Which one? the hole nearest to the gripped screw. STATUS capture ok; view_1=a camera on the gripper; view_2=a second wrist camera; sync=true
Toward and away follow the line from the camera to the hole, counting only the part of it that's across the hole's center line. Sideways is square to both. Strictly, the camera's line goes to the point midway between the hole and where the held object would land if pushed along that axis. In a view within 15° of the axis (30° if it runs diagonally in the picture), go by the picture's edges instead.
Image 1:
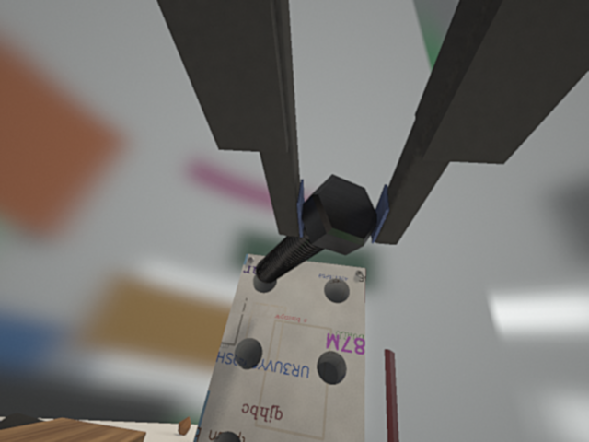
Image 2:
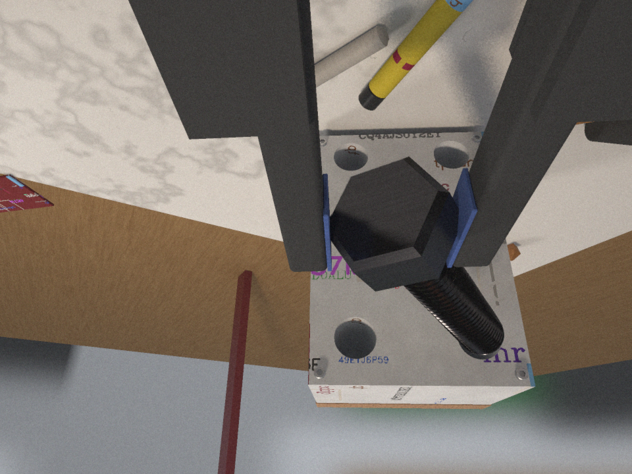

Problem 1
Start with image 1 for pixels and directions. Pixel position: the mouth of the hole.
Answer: (264, 280)

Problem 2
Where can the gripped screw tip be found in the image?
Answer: (266, 271)

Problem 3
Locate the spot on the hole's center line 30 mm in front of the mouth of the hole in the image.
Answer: (259, 266)

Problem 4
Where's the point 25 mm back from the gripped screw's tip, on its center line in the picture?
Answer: (277, 263)

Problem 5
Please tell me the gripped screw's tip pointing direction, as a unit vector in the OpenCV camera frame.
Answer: [-0.40, 0.40, 0.82]

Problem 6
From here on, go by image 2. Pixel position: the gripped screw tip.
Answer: (482, 334)

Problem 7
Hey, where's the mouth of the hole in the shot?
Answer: (479, 337)

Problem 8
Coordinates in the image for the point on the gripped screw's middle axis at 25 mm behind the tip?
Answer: (467, 317)

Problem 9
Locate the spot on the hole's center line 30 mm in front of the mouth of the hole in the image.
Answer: (498, 320)

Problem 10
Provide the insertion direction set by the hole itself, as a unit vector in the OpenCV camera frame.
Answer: [0.06, 0.45, 0.89]

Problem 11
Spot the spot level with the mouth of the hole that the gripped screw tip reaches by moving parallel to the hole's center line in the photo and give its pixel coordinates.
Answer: (473, 342)

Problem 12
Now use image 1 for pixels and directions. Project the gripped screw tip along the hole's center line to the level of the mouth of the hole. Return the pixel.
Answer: (269, 278)

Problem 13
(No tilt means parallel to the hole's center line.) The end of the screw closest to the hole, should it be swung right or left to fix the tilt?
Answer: It should be swung right.

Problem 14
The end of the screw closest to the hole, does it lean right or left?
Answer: It leans left.

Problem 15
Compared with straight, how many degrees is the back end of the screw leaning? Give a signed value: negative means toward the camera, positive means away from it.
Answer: -17.8°

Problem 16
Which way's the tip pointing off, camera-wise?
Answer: Away from the camera.

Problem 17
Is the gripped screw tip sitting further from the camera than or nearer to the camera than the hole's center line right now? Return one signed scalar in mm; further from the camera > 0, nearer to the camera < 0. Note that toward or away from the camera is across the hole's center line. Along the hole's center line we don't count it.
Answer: 0.3

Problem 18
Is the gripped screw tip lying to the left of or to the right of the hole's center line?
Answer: Right

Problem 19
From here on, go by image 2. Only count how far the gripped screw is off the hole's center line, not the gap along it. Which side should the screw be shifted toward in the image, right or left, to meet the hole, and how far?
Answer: Right, 3.3 mm

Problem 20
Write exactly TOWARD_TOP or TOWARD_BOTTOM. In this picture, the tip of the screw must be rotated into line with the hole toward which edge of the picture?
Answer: TOWARD_TOP

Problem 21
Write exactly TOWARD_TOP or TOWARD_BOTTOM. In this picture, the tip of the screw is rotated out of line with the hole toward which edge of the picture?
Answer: TOWARD_BOTTOM
